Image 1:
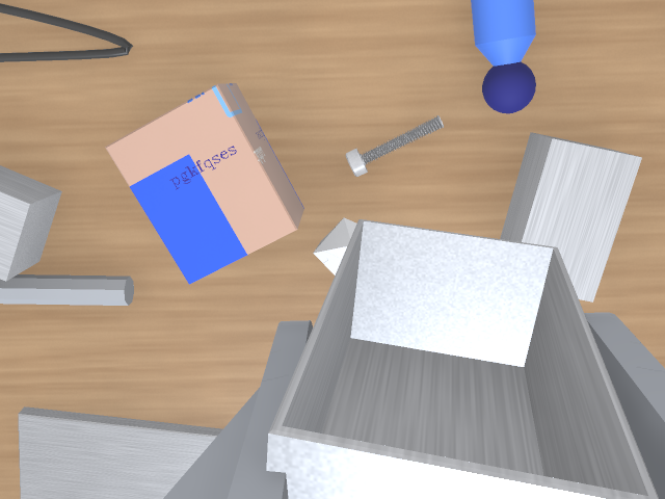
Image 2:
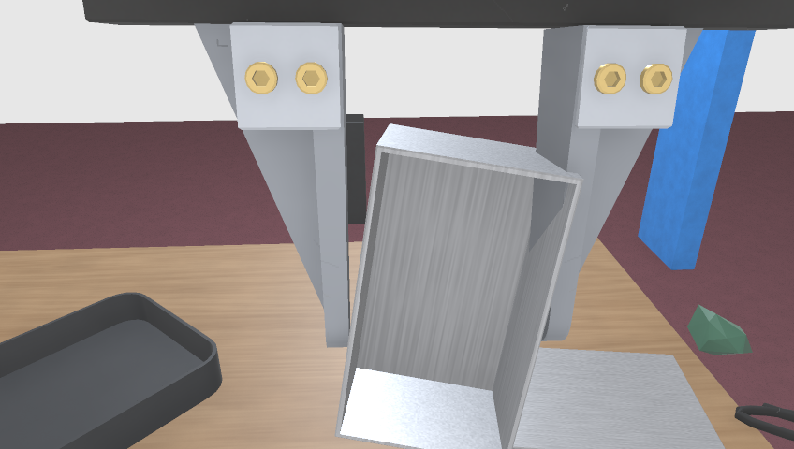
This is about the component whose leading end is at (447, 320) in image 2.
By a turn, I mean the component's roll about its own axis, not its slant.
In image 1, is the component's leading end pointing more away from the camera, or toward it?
toward
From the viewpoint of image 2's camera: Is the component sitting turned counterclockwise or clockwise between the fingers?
clockwise
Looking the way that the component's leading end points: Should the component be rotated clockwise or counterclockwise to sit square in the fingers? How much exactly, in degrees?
clockwise, 9 degrees
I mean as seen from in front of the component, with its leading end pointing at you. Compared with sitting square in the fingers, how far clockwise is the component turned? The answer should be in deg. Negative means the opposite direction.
9
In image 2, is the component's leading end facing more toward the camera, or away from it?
toward
